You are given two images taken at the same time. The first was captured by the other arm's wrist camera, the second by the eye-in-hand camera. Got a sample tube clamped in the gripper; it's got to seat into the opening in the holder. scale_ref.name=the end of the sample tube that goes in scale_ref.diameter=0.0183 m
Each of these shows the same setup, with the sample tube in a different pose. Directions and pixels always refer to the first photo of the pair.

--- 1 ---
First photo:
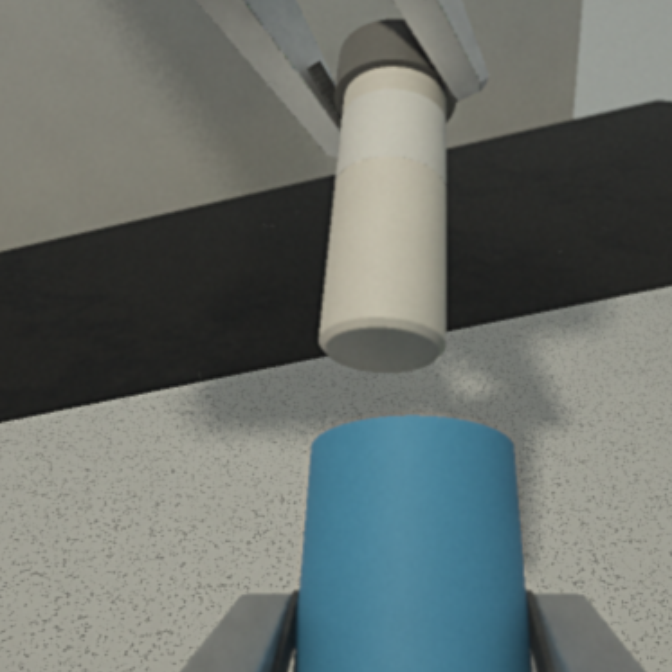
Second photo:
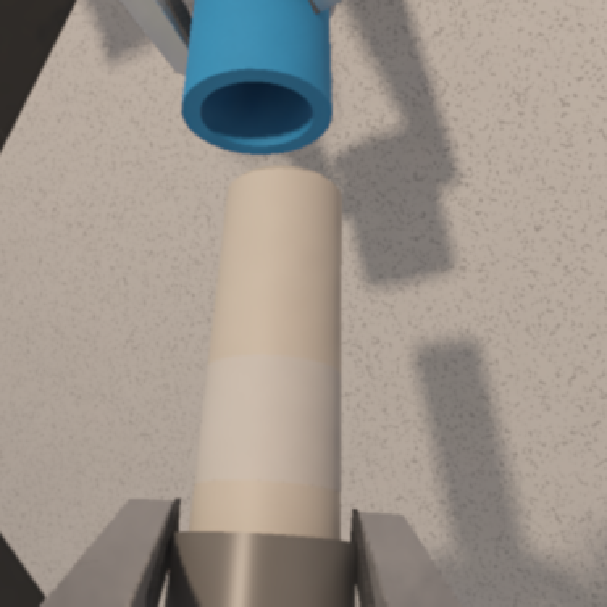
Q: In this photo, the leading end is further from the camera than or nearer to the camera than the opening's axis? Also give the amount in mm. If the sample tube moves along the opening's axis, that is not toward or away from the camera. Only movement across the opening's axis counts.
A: further, 3 mm

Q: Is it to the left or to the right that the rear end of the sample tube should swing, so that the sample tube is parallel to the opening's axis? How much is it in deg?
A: left, 1°
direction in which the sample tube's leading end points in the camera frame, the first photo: [-0.03, 0.81, -0.59]
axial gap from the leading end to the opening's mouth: 15 mm

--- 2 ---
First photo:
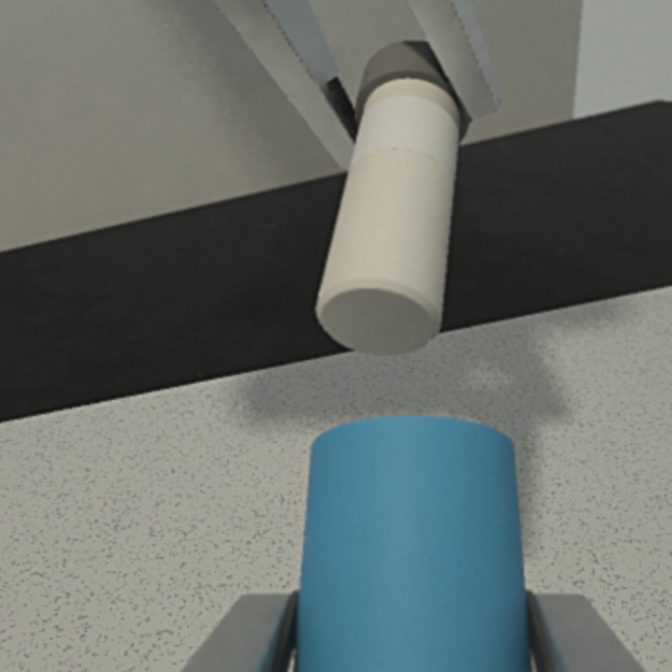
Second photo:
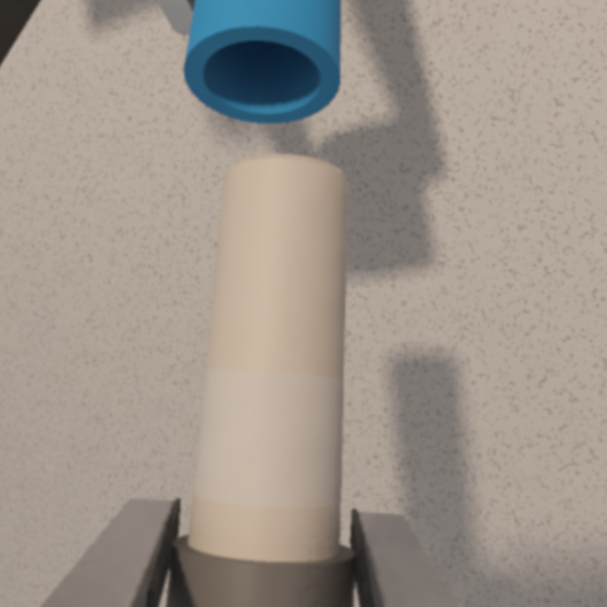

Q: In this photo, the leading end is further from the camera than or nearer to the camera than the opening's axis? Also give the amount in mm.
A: further, 1 mm

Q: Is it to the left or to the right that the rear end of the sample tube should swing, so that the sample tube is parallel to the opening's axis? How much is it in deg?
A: left, 6°
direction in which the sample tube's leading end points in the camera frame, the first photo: [-0.10, 0.68, -0.73]
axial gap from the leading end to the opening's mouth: 19 mm

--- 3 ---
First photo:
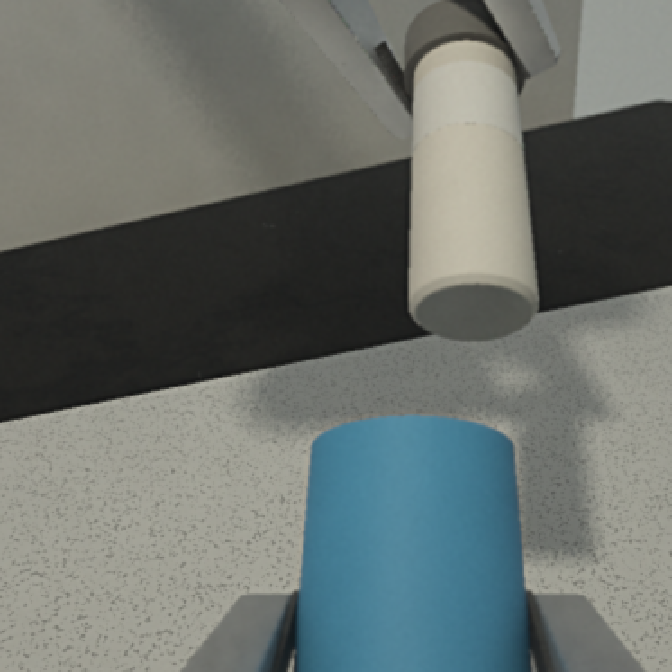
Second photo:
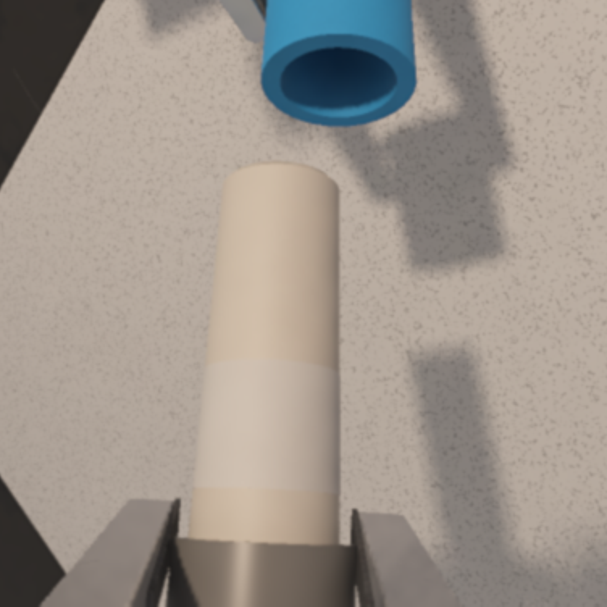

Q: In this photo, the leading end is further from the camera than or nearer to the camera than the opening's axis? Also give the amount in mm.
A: nearer, 2 mm

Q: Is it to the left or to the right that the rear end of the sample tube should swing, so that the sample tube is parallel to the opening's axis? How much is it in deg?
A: left, 1°
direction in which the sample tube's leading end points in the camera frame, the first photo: [-0.02, 0.77, -0.64]
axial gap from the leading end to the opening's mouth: 18 mm

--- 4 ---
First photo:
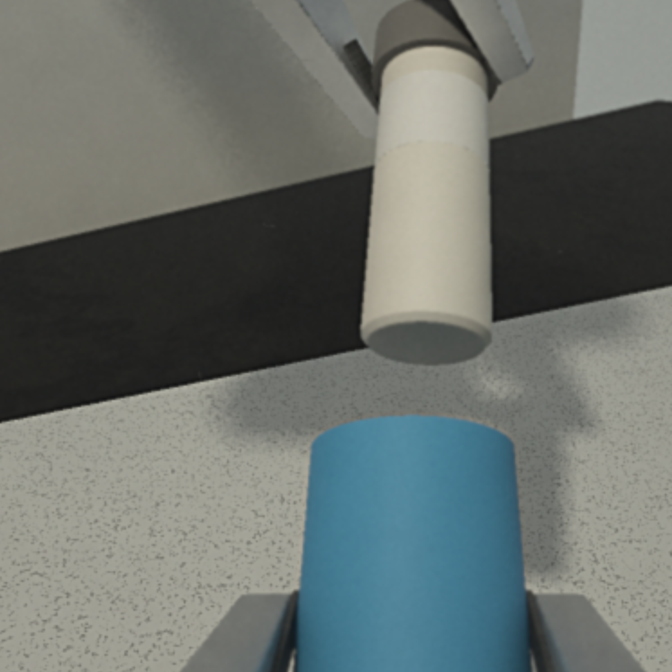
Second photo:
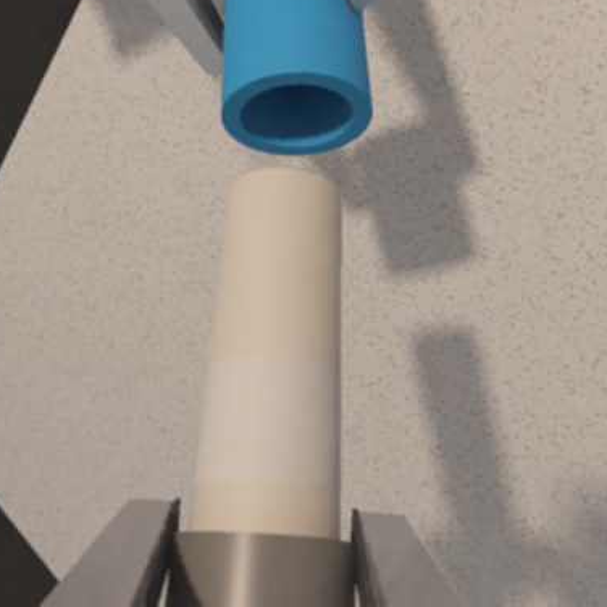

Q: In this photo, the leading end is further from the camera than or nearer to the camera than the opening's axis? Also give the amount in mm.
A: nearer, 1 mm

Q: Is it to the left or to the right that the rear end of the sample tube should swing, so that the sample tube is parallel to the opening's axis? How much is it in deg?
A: left, 2°
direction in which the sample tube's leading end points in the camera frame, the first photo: [-0.04, 0.83, -0.56]
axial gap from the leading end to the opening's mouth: 14 mm

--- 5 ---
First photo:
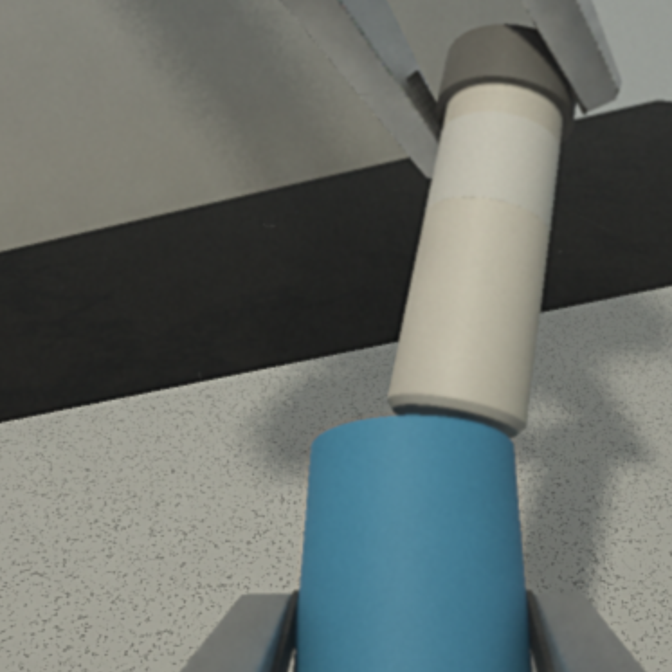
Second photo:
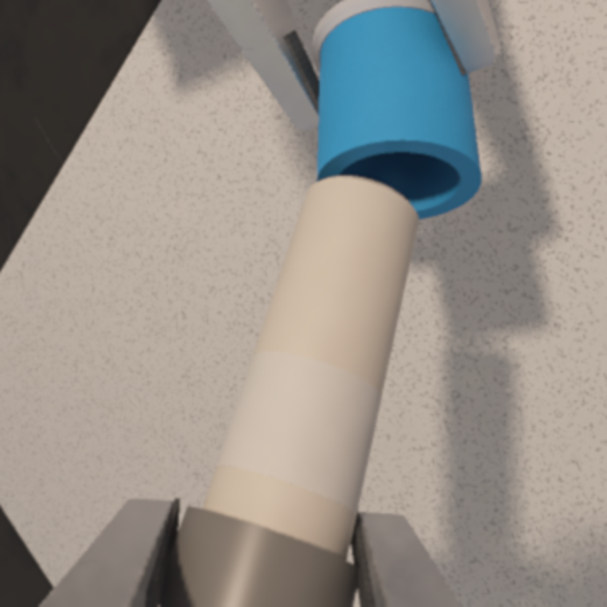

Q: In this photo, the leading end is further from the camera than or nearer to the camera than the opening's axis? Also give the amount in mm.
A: nearer, 2 mm

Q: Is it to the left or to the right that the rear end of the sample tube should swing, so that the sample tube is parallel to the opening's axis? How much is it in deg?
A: left, 11°
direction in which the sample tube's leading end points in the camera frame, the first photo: [-0.19, 0.86, -0.47]
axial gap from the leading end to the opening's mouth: 3 mm

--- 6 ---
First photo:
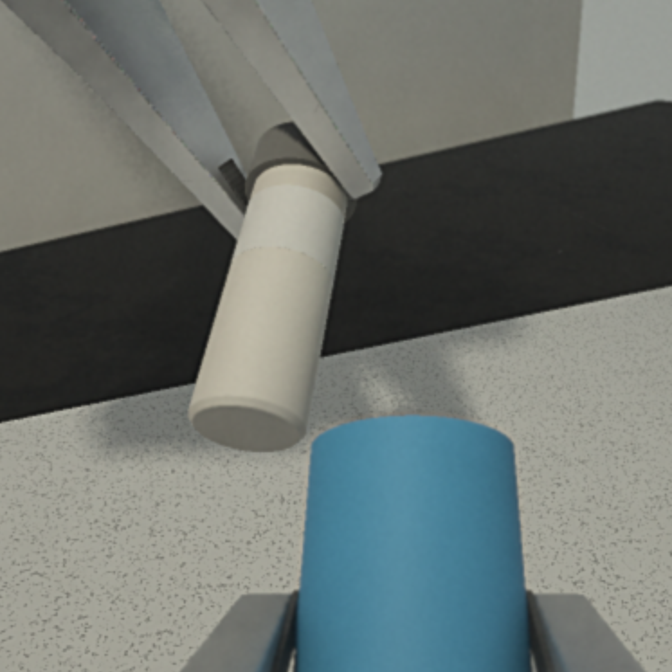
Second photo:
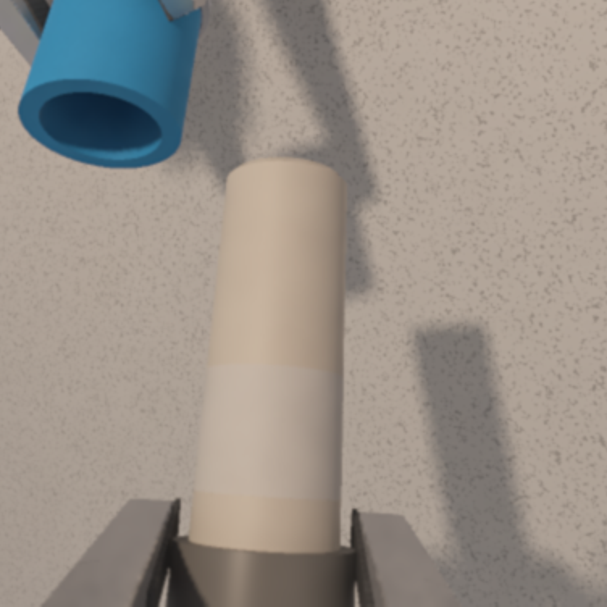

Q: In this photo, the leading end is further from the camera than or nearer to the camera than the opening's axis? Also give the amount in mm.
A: further, 20 mm

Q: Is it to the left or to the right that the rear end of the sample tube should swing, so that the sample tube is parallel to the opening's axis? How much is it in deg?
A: left, 5°
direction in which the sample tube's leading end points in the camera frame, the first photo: [-0.08, 0.73, -0.68]
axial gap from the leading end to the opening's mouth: 9 mm
